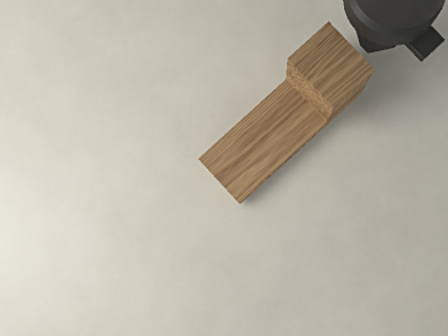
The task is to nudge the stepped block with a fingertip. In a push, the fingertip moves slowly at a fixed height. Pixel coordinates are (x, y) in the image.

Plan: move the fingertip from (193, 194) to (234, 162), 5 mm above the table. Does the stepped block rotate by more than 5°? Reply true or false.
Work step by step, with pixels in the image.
In the image, it goes mostly right.
The center of mass is at (303, 101). Projected to the push's height, it's at (301, 107).
The push's line passes through the center of mass.
Pushing right, through the center of mass, slides it with almost no turn.
Answer: false
